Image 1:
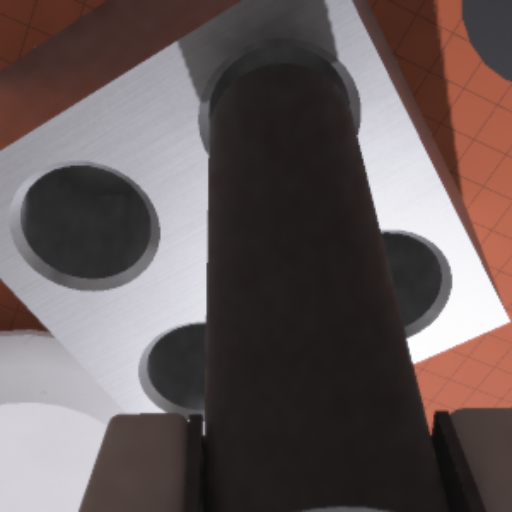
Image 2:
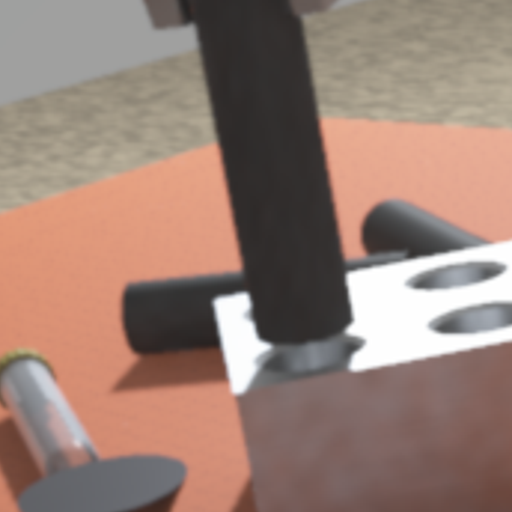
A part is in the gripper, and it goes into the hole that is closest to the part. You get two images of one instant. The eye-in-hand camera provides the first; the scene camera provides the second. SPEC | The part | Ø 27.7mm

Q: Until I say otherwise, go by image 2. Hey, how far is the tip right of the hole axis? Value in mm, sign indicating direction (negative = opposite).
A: -0.1
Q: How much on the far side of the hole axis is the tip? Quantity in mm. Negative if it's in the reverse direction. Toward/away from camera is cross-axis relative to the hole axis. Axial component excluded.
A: -0.1
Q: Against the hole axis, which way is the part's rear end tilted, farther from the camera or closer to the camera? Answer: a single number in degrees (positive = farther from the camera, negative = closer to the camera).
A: 0
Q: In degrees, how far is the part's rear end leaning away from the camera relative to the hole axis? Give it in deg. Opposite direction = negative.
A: 0
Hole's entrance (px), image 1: [279, 120]
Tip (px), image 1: [281, 134]
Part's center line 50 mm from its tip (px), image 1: [298, 286]
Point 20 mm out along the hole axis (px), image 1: [285, 169]
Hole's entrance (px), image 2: [310, 351]
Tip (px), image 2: [305, 328]
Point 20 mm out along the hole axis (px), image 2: [296, 280]
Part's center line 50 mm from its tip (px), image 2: [271, 147]
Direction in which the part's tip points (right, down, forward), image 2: [0.16, 0.93, 0.32]
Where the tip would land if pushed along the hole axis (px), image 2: [310, 351]
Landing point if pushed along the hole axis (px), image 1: [279, 119]
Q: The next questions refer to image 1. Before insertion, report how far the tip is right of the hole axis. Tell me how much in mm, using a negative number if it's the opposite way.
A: 0.0
